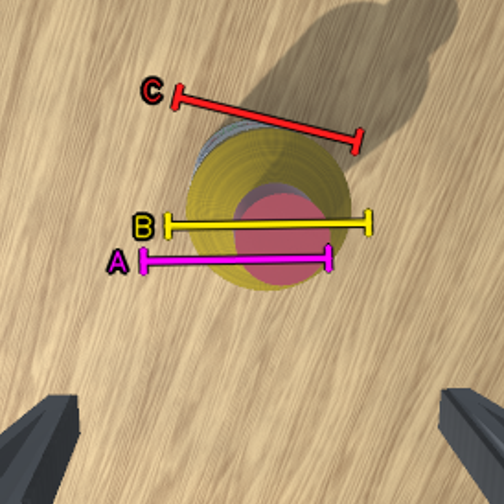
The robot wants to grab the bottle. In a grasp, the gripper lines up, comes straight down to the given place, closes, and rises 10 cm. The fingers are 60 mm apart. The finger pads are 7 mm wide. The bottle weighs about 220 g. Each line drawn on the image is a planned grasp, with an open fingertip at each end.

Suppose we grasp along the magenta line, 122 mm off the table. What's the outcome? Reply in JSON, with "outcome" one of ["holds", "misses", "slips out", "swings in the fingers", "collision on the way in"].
{"outcome": "slips out"}
